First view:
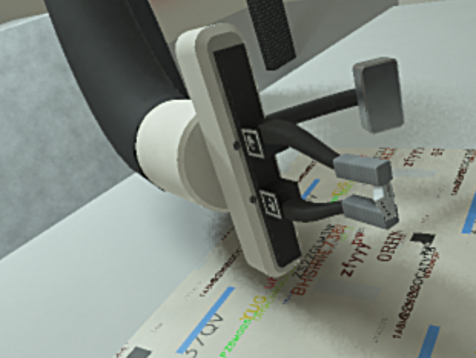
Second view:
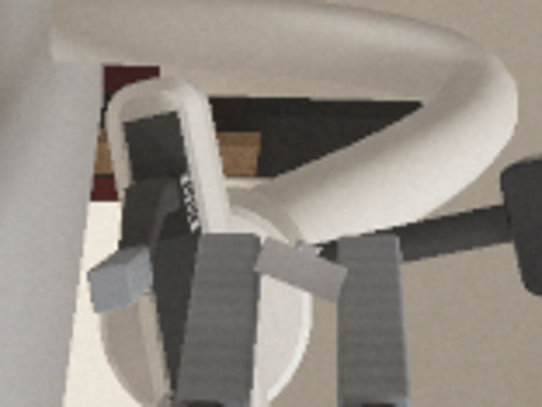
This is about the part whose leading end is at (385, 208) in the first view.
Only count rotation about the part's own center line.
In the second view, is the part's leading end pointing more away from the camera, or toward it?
away

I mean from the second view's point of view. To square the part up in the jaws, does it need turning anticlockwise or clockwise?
anticlockwise

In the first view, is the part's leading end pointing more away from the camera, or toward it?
toward

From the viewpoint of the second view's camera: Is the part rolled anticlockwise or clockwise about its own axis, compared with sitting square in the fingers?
clockwise
